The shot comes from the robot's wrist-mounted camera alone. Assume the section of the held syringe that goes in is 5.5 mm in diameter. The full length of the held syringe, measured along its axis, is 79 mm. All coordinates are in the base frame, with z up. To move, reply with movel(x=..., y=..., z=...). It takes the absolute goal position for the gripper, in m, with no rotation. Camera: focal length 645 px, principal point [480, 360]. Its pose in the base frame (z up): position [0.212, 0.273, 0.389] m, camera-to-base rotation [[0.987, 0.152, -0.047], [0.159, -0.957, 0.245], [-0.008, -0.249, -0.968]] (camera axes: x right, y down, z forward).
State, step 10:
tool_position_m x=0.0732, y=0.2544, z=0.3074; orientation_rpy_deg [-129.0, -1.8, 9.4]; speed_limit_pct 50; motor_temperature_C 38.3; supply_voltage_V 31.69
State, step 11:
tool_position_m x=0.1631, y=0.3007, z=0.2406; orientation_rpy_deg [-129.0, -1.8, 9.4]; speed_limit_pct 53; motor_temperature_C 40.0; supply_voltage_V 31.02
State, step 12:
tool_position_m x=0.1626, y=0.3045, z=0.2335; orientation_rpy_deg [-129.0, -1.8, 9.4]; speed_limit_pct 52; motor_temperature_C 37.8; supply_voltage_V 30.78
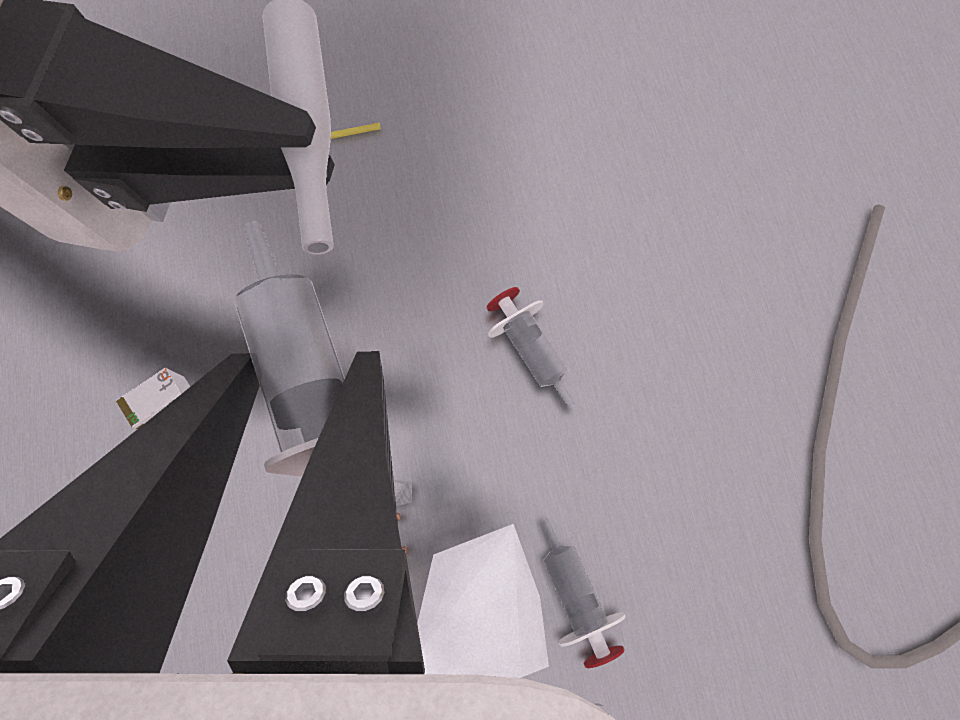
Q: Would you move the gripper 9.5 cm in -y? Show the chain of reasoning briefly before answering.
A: Now at x=0.1626, y=0.3045, z=0.2335
Move by x=0.0000, y=-0.0950, z=0.0000
x: 0.1626 + 0.0000 = 0.1626
y: 0.3045 - 0.0950 = 0.2095
z: 0.2335 + 0.0000 = 0.2335
Answer: movel(x=0.1626, y=0.2095, z=0.2335)
